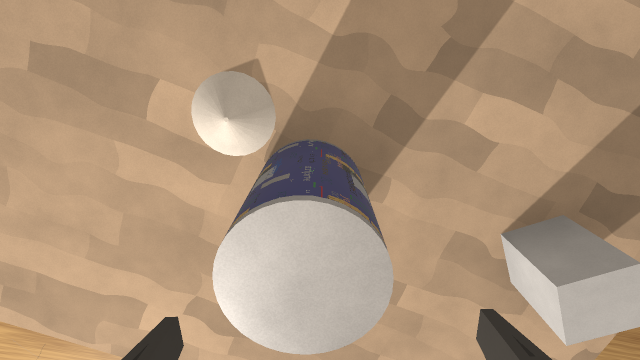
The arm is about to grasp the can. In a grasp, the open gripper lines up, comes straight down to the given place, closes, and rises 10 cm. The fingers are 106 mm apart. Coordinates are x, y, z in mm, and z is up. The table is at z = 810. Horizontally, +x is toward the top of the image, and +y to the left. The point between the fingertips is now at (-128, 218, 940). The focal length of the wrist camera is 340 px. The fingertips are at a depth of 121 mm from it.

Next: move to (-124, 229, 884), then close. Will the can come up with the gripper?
Yes

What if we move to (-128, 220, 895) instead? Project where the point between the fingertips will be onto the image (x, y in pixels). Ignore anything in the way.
(321, 258)

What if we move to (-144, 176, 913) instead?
(421, 311)

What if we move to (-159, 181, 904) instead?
(402, 323)

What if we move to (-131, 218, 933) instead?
(328, 319)
